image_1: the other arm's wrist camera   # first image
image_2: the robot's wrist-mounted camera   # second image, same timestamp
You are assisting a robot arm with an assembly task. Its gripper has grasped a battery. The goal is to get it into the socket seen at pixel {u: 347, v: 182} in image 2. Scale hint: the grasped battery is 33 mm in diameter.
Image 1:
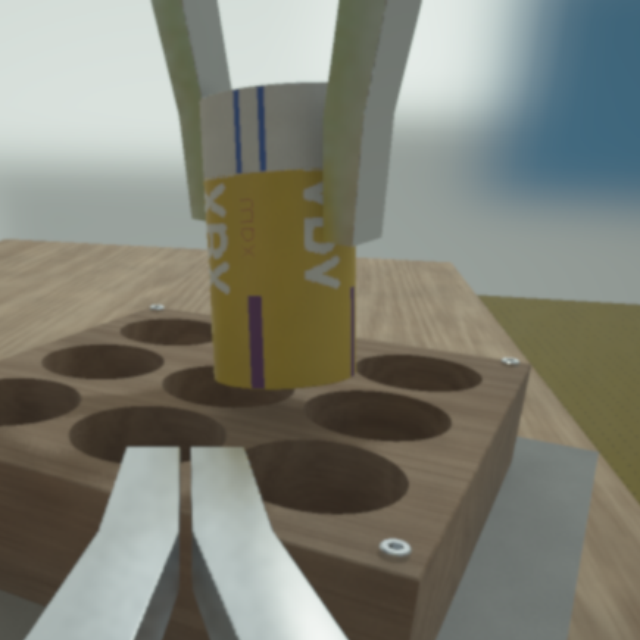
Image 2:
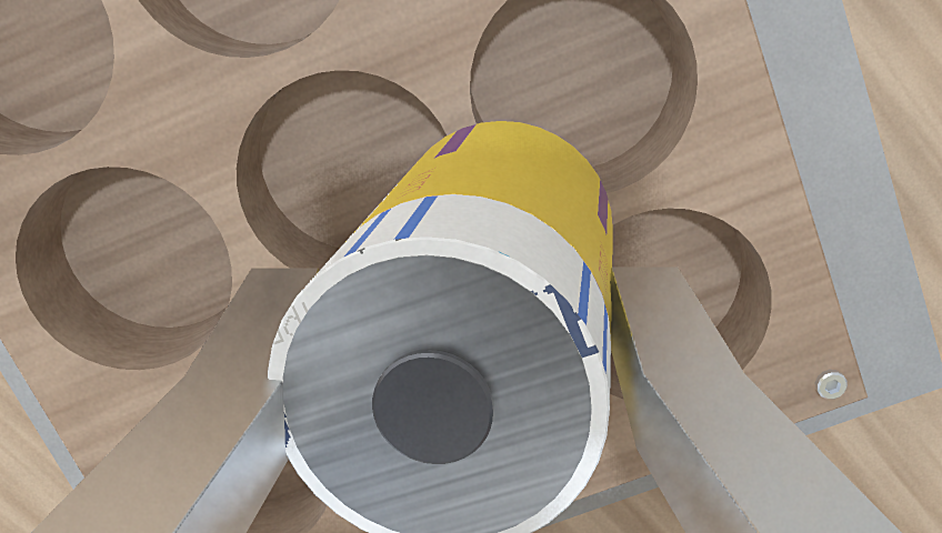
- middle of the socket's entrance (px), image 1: (228, 384)
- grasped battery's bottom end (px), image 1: (284, 375)
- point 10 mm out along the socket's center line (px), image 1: (229, 348)
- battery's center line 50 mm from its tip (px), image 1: (278, 149)
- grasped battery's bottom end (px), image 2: (503, 227)
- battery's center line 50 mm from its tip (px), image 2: (452, 358)
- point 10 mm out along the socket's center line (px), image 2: (339, 197)
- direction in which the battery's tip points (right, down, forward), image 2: [0.14, -0.31, 0.94]
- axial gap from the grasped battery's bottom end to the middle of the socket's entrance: 10.1 mm
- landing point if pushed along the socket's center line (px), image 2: (501, 210)
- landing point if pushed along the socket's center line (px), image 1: (281, 415)

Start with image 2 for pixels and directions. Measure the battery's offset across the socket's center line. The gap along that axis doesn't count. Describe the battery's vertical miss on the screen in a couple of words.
Too far down

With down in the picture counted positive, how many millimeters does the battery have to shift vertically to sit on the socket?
-4.7 mm

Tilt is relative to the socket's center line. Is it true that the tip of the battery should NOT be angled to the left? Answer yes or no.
no
